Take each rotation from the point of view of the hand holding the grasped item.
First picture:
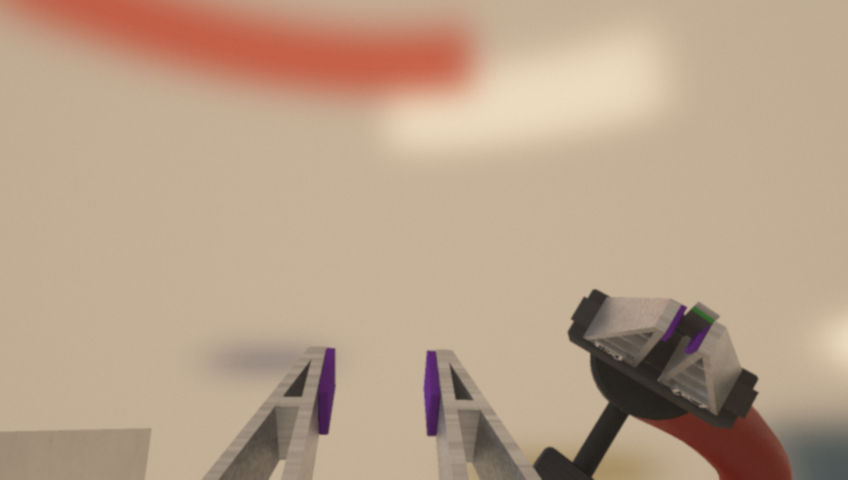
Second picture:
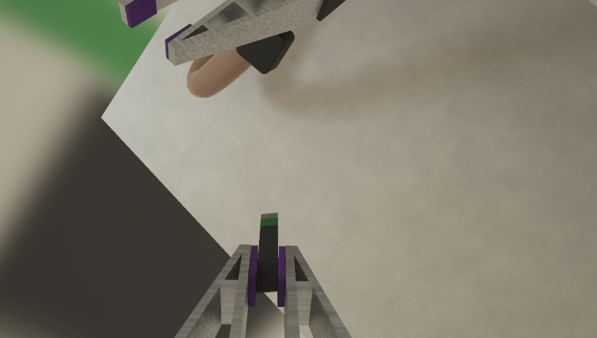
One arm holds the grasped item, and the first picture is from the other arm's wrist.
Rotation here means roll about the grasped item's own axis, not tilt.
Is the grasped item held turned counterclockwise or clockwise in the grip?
Counterclockwise
